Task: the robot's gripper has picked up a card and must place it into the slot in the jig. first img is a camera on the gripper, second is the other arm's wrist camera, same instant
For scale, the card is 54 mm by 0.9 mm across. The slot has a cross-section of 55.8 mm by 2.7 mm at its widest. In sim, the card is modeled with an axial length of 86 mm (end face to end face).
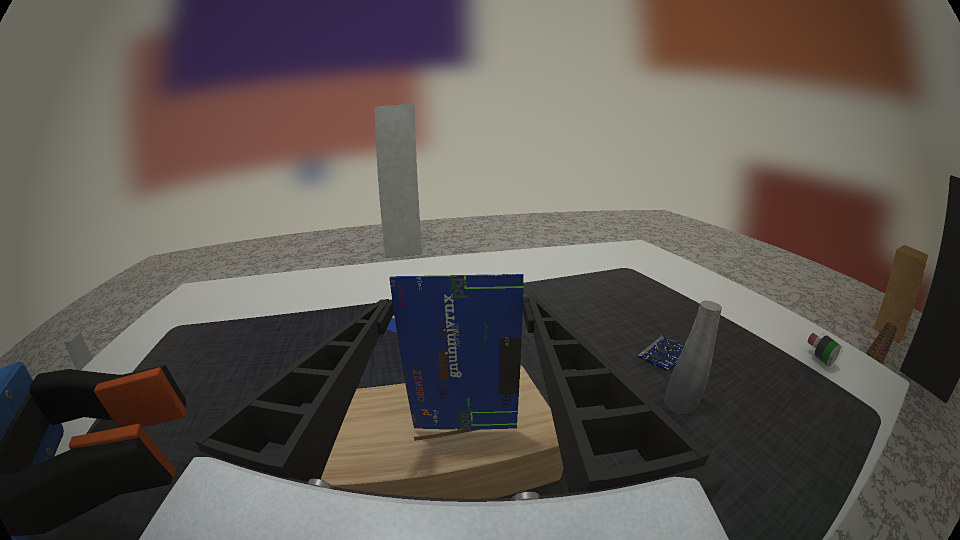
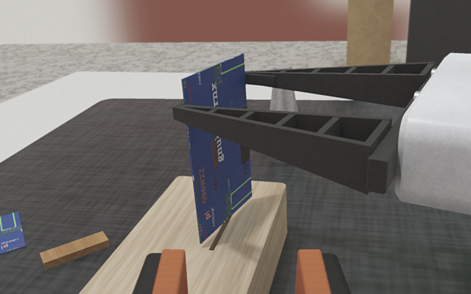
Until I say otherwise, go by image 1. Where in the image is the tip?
(465, 429)
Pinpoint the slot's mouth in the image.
(466, 430)
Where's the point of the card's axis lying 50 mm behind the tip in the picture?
(459, 351)
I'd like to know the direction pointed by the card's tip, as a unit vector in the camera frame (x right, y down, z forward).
[0.02, 0.94, 0.34]
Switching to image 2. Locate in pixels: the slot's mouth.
(226, 220)
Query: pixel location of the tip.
(228, 218)
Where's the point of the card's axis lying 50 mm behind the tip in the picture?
(221, 134)
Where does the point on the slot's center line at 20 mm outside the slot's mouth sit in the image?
(224, 189)
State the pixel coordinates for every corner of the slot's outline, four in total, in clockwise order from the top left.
(237, 196), (241, 196), (213, 250), (208, 249)
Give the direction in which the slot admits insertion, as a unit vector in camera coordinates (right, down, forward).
[0.06, 0.92, 0.39]
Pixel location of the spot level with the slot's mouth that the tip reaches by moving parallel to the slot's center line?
(228, 221)
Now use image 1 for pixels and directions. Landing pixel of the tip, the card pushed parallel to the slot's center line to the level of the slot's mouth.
(465, 432)
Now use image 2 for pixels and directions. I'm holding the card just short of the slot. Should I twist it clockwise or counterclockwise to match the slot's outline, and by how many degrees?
Counterclockwise, 15 degrees.
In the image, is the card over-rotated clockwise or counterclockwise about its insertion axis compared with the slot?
clockwise
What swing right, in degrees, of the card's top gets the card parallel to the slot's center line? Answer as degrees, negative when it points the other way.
0
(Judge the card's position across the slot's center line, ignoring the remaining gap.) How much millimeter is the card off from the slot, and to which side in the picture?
0.9 mm to the right
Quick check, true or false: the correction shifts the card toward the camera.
False
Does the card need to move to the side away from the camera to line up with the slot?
Yes
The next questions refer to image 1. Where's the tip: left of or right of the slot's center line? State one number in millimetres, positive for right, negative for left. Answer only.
-0.7
